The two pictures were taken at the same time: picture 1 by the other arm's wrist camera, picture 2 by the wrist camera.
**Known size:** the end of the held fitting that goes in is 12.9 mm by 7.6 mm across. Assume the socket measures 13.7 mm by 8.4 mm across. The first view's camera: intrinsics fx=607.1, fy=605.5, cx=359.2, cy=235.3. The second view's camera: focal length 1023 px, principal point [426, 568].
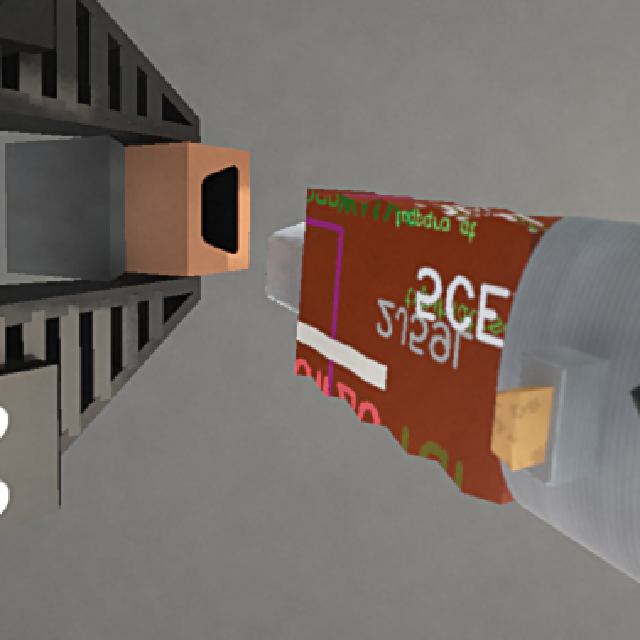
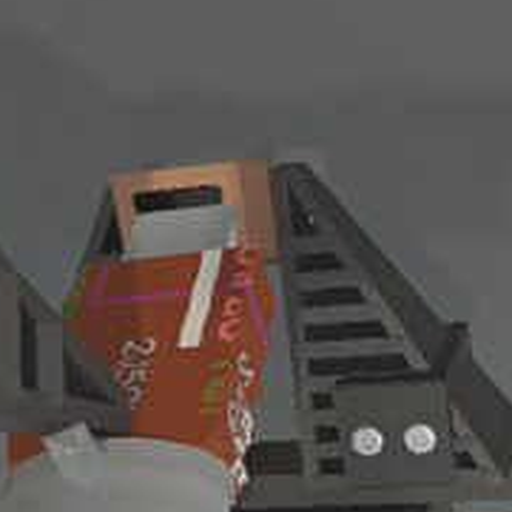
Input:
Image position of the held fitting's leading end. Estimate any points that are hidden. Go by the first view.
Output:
[291, 264]
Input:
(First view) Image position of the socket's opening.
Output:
[220, 210]
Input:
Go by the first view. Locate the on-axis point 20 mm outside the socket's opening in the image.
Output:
[337, 210]
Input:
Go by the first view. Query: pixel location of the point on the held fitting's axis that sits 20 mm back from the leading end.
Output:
[374, 296]
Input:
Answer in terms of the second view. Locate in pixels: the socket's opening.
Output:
[181, 219]
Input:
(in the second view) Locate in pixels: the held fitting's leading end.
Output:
[194, 234]
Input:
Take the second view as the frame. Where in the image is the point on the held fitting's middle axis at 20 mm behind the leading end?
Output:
[166, 332]
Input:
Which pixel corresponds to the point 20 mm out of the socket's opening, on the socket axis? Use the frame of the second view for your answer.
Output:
[116, 230]
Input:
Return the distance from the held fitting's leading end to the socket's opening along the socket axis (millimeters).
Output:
13.8 mm
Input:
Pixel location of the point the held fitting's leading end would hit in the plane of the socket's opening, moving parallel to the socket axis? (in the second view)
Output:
[232, 226]
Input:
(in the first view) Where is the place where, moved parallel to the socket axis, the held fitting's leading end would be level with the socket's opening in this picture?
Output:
[213, 260]
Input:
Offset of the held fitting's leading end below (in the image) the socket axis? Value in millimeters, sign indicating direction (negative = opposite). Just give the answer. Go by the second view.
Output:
2.1
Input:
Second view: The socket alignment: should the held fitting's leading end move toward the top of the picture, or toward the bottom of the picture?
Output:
Up
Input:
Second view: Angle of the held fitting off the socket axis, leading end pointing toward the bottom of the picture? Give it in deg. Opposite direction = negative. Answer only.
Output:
-29
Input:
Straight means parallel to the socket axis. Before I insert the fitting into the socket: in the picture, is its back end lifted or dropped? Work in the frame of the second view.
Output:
Dropped
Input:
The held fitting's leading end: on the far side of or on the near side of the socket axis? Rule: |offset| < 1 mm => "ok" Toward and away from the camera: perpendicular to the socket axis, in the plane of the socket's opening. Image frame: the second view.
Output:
Near side
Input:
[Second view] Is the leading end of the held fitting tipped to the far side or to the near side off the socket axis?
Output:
Far side
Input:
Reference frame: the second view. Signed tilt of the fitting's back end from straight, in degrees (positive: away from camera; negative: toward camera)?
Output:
-4°
